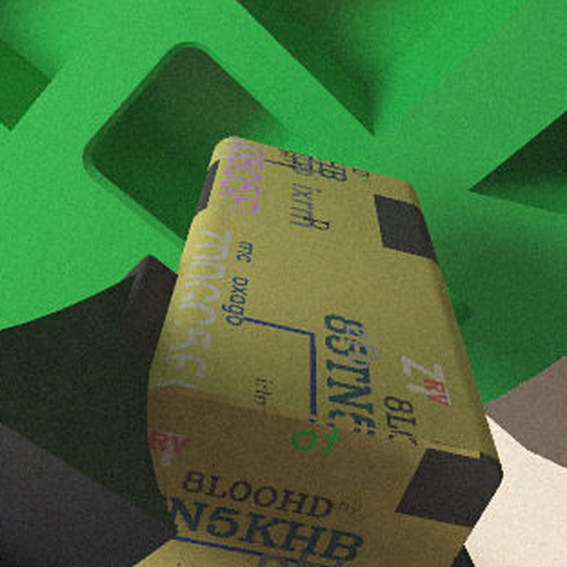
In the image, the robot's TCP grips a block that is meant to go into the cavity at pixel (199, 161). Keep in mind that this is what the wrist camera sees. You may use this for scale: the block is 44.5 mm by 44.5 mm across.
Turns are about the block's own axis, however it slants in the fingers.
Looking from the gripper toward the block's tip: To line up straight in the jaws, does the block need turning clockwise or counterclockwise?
Clockwise

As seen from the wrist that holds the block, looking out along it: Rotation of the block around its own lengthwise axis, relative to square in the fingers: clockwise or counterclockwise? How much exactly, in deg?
29° counterclockwise

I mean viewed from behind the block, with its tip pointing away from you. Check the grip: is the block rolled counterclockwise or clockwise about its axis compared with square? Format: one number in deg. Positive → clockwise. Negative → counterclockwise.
-29
